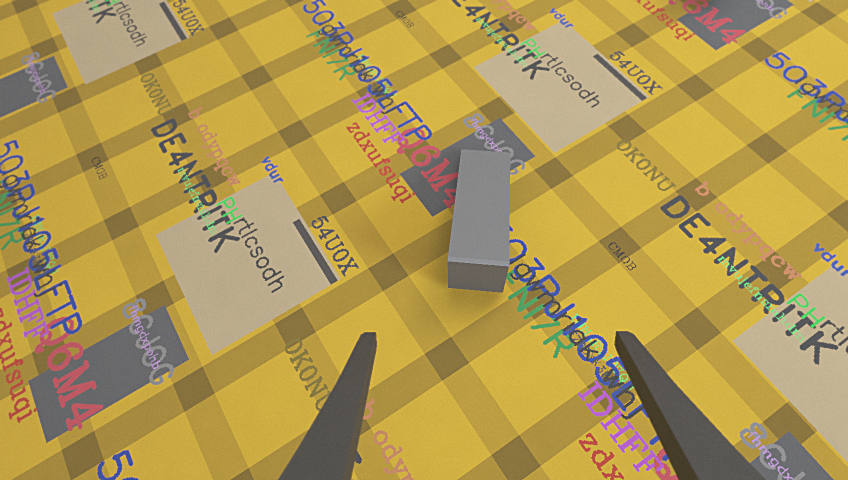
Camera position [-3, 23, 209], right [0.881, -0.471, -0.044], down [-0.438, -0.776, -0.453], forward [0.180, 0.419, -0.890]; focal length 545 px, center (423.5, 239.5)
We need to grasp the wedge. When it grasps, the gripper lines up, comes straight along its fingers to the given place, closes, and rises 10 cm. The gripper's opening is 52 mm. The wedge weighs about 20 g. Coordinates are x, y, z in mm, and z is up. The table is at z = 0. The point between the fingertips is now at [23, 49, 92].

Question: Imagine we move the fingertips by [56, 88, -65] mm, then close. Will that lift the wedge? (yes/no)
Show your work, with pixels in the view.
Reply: Open fingertips: [424, 138] and [551, 136]
Their height above the table: 28 mm
Way in: clear.
Between the pads: nothing. They close 18 mm to the side of it.
Answer: no
